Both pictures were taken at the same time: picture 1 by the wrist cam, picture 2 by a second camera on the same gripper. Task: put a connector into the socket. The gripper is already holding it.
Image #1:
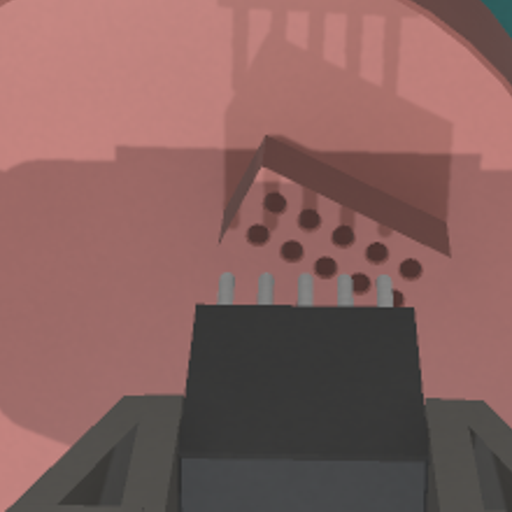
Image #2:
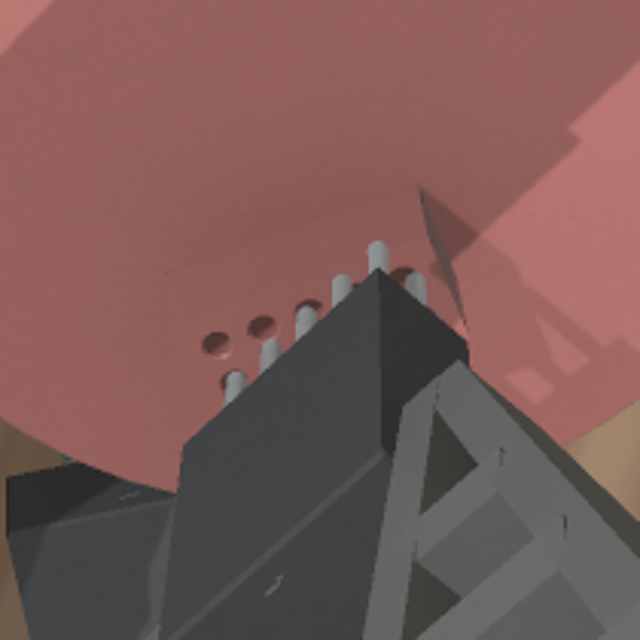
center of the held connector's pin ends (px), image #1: (305, 296)
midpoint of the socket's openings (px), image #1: (334, 252)
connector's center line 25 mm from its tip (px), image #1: (302, 490)
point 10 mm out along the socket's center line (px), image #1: (333, 307)
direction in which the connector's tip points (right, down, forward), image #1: [0.01, -0.31, 0.95]
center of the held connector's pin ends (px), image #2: (325, 331)
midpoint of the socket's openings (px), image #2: (318, 332)
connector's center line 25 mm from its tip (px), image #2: (319, 580)
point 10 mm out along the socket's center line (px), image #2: (327, 423)
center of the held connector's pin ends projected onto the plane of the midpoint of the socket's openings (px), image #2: (321, 293)
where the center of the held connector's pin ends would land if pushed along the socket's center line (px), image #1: (306, 272)
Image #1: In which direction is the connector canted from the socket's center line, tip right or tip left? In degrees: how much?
left, 1 degree
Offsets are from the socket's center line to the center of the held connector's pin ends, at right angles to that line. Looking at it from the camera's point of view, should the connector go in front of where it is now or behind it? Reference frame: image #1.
front
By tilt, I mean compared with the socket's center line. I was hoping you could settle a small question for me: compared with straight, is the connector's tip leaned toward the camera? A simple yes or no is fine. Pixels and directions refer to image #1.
Yes
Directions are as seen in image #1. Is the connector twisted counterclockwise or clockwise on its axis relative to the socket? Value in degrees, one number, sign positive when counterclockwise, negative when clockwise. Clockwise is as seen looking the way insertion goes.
26
